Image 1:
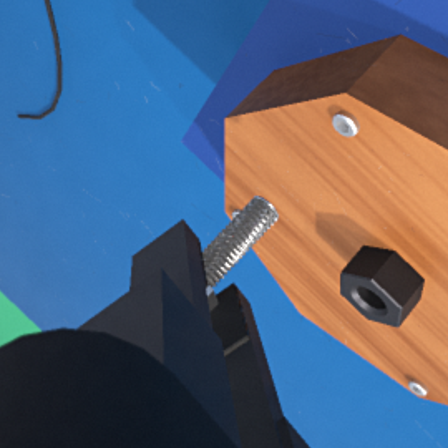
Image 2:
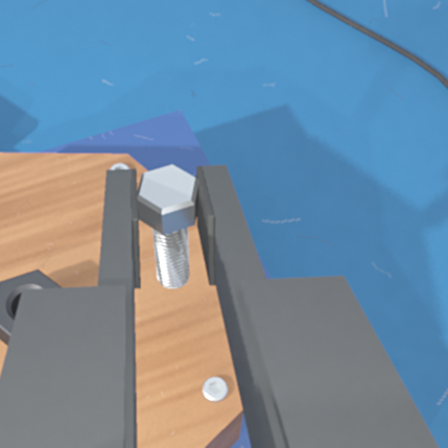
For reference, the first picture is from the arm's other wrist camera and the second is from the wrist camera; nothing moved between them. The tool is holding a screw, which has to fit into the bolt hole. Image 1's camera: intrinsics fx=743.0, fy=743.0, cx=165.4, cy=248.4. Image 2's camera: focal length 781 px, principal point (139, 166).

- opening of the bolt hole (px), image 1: (368, 300)
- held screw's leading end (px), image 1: (266, 207)
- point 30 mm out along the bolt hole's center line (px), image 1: (296, 390)
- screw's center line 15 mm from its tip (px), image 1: (224, 251)
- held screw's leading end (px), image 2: (173, 276)
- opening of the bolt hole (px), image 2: (27, 303)
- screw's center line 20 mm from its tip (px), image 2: (169, 223)
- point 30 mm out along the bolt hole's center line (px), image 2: (5, 235)
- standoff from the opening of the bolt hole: 5.2 mm
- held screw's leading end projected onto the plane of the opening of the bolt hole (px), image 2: (173, 286)
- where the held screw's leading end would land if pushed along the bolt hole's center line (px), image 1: (279, 192)
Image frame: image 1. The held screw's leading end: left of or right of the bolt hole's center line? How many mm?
left, 33.0 mm
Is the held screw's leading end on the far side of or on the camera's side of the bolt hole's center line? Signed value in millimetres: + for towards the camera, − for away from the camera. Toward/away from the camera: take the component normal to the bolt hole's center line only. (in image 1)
+14.1
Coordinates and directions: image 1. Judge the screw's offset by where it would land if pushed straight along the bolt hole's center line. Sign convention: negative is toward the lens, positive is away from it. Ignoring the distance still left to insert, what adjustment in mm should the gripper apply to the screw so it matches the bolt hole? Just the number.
14.1
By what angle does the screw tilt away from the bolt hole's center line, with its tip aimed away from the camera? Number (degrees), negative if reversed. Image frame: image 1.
-5
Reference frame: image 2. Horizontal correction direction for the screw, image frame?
left
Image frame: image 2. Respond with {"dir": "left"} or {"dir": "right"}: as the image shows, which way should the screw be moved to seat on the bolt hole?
{"dir": "left"}
